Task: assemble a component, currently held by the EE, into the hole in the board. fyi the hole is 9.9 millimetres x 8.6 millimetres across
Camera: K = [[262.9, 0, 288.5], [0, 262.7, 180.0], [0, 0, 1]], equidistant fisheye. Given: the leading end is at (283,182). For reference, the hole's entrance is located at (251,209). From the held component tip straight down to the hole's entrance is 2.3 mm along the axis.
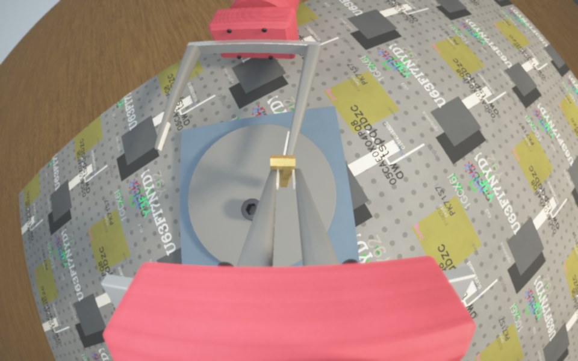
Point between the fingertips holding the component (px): (285,170)
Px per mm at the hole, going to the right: 1.3
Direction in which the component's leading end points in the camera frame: [-0.09, 0.42, 0.90]
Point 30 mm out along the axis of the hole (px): (240,202)
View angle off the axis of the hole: 16°
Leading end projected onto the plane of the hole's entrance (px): (284,183)

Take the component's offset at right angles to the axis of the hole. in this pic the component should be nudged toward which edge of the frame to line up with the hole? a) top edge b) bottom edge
b

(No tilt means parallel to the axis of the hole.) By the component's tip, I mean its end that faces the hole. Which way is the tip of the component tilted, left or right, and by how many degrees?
Left, 11 degrees

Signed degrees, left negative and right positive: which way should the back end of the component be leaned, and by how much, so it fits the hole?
-11°

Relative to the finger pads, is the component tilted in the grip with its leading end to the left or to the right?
Left

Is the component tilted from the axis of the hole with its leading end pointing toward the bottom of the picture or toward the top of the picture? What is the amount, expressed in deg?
10° down

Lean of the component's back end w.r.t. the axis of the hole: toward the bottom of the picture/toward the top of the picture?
Up
